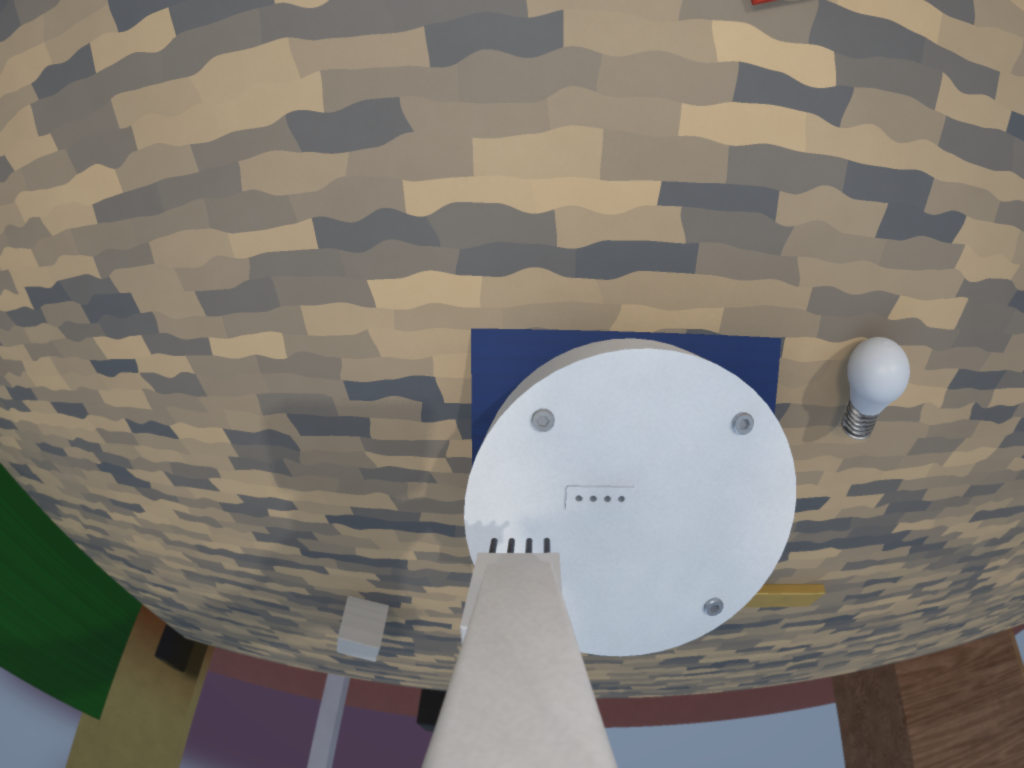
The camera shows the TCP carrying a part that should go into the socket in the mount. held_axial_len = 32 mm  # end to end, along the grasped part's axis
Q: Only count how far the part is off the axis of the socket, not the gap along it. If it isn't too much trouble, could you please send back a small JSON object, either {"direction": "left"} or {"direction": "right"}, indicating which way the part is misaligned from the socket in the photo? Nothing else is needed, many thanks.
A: {"direction": "left"}

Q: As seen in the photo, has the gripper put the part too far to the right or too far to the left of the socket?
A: It has put it too far to the left.

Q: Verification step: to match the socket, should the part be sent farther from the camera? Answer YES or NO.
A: YES

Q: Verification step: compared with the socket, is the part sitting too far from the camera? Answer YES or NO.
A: NO

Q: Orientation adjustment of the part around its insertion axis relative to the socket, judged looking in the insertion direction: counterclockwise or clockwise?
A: clockwise
